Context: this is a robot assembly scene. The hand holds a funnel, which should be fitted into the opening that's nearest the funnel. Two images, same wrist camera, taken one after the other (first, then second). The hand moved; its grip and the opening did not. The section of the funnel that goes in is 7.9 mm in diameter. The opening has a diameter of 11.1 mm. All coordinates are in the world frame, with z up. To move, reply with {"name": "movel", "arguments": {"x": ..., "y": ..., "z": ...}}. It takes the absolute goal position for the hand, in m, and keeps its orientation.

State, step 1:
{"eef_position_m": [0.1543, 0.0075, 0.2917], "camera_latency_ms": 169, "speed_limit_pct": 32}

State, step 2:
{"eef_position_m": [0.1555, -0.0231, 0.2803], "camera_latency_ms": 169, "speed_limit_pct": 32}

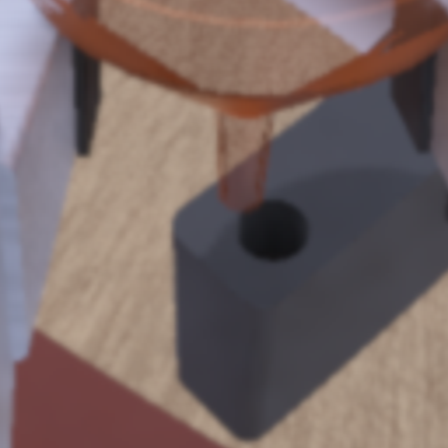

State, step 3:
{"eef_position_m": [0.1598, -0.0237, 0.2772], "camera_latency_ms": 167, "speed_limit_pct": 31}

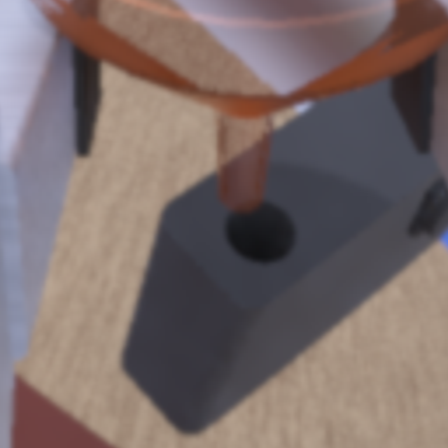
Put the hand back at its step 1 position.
{"name": "movel", "arguments": {"x": 0.1543, "y": 0.0075, "z": 0.2917}}
